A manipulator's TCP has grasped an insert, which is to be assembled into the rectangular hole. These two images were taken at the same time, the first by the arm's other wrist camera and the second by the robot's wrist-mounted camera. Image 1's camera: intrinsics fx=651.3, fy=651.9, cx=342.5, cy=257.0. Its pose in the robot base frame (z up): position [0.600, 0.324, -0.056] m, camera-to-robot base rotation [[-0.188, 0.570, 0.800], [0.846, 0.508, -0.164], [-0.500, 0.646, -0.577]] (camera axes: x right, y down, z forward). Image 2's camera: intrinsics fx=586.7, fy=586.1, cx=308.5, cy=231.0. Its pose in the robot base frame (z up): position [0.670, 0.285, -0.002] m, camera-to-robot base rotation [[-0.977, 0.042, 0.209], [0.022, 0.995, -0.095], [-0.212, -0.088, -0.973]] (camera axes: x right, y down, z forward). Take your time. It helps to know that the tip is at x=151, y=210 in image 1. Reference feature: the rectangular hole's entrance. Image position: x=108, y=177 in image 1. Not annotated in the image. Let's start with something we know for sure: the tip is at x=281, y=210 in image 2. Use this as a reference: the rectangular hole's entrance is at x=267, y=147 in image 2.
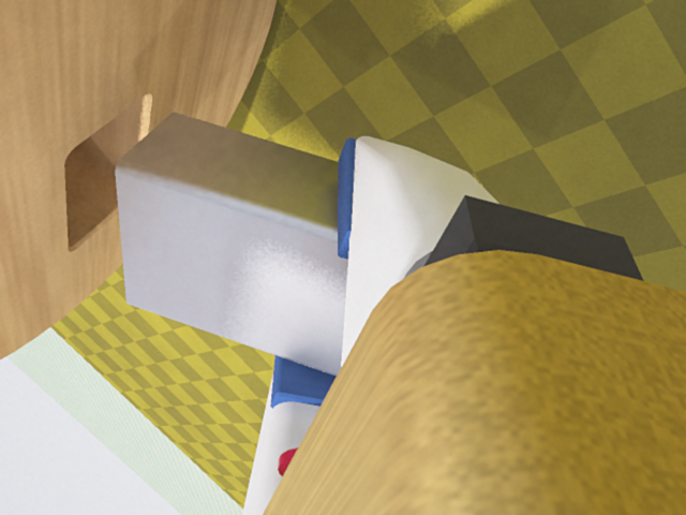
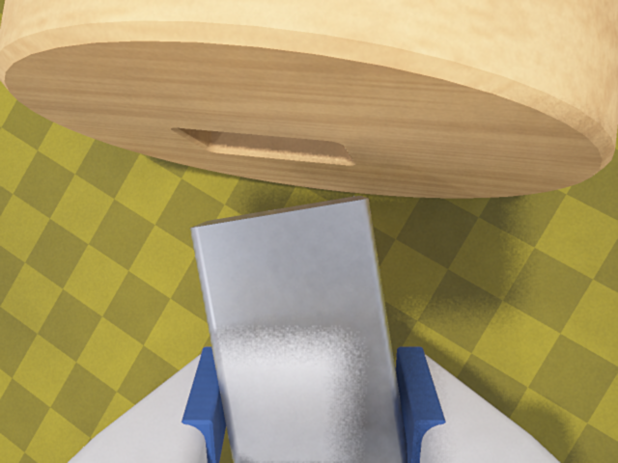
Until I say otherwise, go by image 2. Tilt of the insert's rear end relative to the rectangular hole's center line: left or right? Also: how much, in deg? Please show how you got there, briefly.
Tip at x=281, y=210
30 mm back along its center line: x=306, y=356
If it were straight, that would be at x=259, y=361
The difference has a component of 45.9 px right
At about 5.01 px/mm, that's 45.9 / 5.01 = 9.2 mm
Its rear end leans asin(9.2 / 30) = 18° that way, so its tip points left
So: right, 18 degrees
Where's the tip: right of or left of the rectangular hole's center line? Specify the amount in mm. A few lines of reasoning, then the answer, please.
Tip at x=281, y=210, rectangular hole at x=267, y=147
Gap along the axis ≈ 13.0 mm
Pushed straight in, it lands at x=290, y=146
Its miss has a component of 22.7 px right
Scale that way ≈ 4.92 px/mm
Offset = 22.7 / 4.92 = 4.6 mm
So: right, 4.6 mm
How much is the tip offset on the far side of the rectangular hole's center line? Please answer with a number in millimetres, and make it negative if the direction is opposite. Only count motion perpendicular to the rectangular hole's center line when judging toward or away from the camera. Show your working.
Image 2: tip at x=281, y=210, rectangular hole at x=267, y=147
Image 1: tip at x=151, y=210, rectangular hole at x=108, y=177
Let g be the gap along the axis, d the offset away from image 2's camera, and s the offset to the right in image 2
s ≈ 4.6 mm
In image 2 it looks 11.8 mm out along the axis: 0.98 g + 0.19 d = 11.8
In image 1 it looks 0.2 mm across the axis (down is positive): -0.7 d - 0.71 s = 0.2
Solving: g = 13.0 mm, d = -5.0 mm
So: -5.0
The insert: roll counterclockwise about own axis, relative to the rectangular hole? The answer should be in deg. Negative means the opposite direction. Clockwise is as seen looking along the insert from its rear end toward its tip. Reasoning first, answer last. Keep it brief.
Across its tip, its midline runs from x=198, y=224 to x=364, y=196
Matched to the rectangular hole, that would run from x=203, y=222 to x=363, y=197
So it's rolled about 12° clockwise
So: -12
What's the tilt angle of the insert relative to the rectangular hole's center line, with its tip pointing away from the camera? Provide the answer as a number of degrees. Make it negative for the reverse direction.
-7
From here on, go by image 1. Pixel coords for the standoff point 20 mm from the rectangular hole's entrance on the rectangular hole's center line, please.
x=188, y=236
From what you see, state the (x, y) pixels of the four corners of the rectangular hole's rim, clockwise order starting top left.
x=67, y=155, x=150, y=93, x=138, y=193, x=71, y=252
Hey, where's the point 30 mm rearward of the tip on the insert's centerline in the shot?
x=300, y=259
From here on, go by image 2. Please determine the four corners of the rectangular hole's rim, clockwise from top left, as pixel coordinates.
x=170, y=128, x=337, y=142, x=353, y=165, x=210, y=151
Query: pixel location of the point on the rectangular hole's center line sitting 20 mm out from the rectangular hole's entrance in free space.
x=253, y=242
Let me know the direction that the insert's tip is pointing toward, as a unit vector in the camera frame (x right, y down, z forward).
[-0.16, -0.98, -0.09]
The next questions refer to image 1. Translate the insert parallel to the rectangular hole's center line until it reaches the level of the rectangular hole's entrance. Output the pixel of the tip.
x=96, y=169
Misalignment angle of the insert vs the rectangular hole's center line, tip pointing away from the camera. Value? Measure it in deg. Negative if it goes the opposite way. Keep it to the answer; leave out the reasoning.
8
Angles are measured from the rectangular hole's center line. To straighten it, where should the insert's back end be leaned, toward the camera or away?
It should be leaned away from the camera.
